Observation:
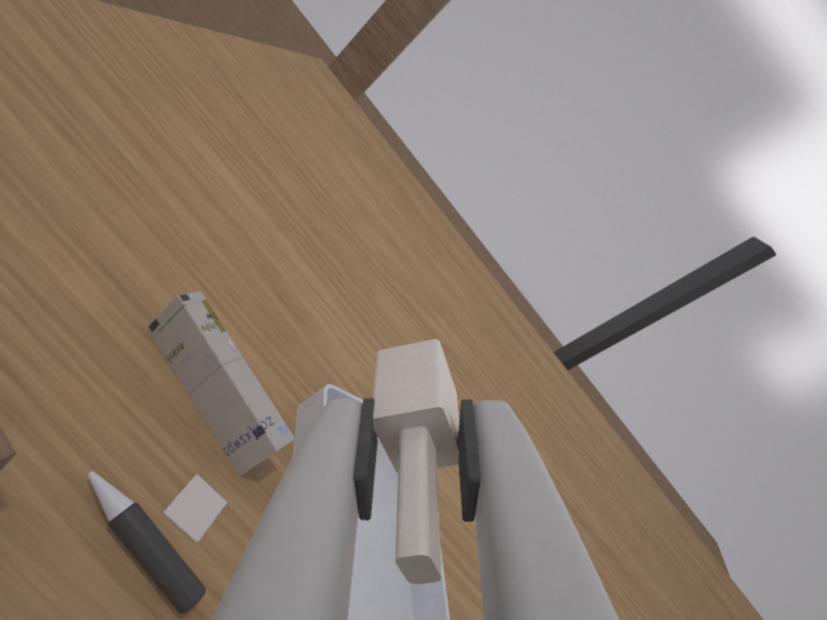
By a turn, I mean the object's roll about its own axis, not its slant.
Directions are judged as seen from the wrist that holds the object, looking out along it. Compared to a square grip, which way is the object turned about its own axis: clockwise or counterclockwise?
counterclockwise
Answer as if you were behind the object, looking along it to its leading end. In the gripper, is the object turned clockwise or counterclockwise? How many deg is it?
counterclockwise, 16°
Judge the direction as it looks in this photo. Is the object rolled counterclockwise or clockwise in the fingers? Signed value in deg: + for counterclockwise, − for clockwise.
16
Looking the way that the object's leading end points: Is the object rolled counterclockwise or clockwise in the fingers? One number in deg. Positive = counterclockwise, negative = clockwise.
16
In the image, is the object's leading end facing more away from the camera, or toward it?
away
